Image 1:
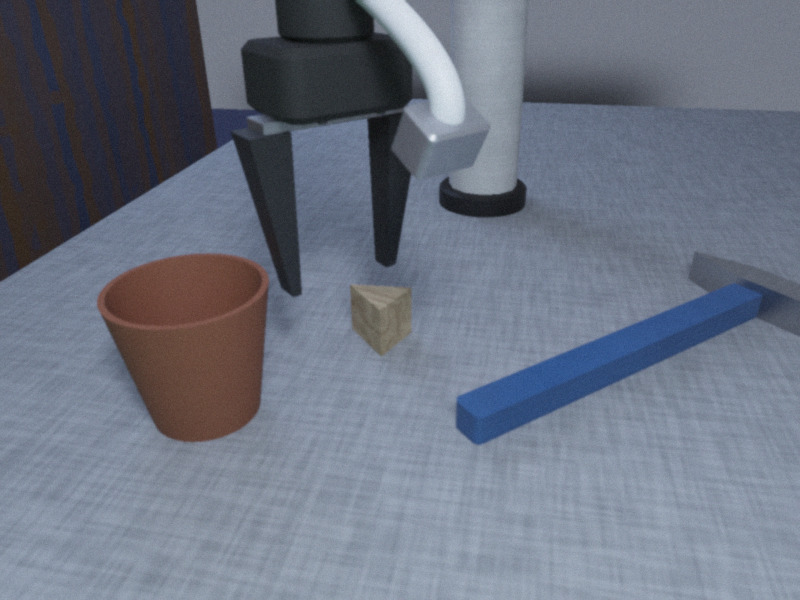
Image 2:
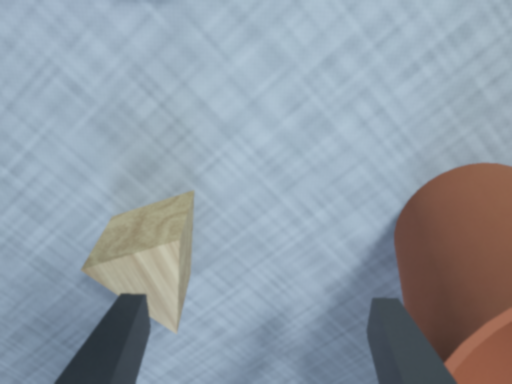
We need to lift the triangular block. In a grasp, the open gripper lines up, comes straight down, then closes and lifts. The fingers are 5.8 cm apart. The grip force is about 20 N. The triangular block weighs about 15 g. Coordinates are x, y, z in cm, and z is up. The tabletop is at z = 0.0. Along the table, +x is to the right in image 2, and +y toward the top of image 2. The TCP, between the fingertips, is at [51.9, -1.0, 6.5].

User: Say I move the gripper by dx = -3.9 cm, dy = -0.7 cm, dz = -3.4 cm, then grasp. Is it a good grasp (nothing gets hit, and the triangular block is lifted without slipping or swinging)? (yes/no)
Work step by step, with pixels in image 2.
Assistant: Open fingertips: [61, 255] and [231, 258]
Their height above the table: 3.1 cm
Way in: clear.
The fingers overlap it by 0.4 cm from their tips.
Width at the pads: 3.4 cm
Once gripped, the pads press on it head-on.
Weight: about 15 g
Center of mass: [156, 253], 0.8 cm horizontally from the middle of where it's gripped
The pads can hold that.
Answer: yes
